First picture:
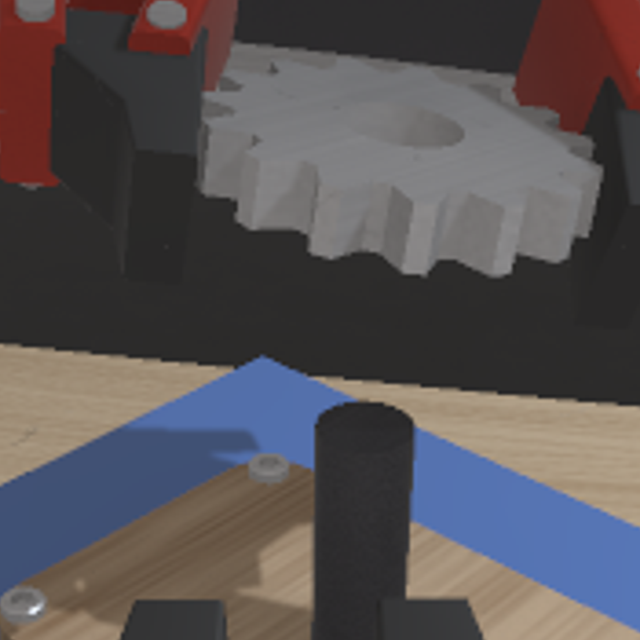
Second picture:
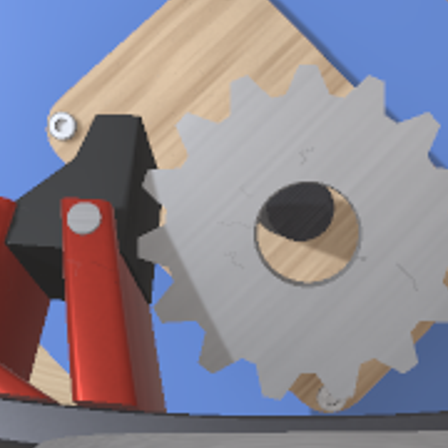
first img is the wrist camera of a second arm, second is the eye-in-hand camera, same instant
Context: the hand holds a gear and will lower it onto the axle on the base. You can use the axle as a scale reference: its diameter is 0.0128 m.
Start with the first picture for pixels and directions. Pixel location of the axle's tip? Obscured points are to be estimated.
(365, 426)
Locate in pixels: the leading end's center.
(391, 187)
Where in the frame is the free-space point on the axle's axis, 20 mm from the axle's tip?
(370, 284)
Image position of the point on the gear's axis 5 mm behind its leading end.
(398, 148)
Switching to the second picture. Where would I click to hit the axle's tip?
(300, 208)
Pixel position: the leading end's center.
(307, 232)
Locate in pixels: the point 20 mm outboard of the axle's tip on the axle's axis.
(314, 208)
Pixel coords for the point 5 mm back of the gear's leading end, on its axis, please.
(307, 233)
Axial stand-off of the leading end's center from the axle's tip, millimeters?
31.2 mm
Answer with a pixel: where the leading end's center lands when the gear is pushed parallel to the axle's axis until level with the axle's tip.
(287, 227)
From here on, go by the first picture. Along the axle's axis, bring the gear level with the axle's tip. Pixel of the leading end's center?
(383, 411)
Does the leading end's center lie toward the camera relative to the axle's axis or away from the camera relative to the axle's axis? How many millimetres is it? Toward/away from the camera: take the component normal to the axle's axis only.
3.9 mm away
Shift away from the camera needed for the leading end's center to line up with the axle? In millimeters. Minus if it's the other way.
-3.9
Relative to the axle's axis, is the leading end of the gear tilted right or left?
left
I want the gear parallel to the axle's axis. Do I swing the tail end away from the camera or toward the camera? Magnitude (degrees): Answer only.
0.7° toward
